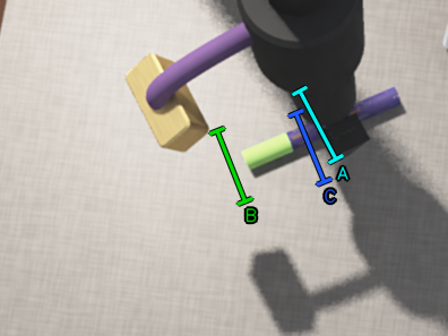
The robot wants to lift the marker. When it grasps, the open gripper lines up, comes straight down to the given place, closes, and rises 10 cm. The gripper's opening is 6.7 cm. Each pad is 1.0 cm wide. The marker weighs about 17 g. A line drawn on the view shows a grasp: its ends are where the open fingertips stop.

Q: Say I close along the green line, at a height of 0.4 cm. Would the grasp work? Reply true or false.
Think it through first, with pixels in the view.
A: Open fingertips: [217, 130] and [245, 201]
Way in: clear.
Between the pads: nothing. They close 0.8 cm to the side of it.
Answer: false
